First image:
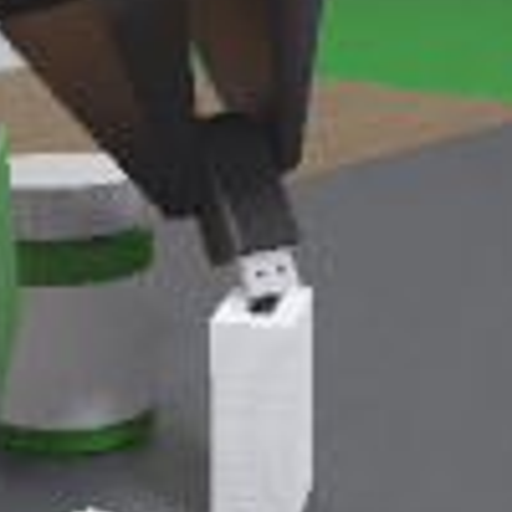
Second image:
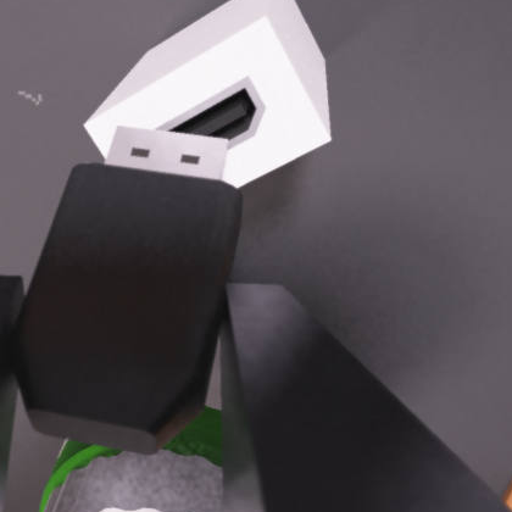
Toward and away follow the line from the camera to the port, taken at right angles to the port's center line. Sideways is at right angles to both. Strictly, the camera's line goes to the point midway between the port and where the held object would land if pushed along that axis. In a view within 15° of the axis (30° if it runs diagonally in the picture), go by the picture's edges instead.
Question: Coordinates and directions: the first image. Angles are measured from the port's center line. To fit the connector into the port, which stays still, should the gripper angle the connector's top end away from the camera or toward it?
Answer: Angle the top end 22.0 degrees toward the camera.
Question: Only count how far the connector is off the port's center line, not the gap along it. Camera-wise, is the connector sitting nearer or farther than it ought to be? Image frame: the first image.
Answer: farther
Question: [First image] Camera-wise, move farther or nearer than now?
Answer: Nearer
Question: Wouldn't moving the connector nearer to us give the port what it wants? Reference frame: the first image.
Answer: Yes
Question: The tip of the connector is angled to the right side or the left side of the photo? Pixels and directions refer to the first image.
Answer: It is angled to the right side.
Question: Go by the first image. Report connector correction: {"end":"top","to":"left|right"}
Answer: {"end":"top","to":"right"}
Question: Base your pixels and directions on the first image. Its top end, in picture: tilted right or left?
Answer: left
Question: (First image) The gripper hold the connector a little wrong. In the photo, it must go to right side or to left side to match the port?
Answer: Left side
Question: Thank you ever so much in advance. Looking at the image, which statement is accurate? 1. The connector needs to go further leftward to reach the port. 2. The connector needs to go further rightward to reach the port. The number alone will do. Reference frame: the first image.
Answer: 1
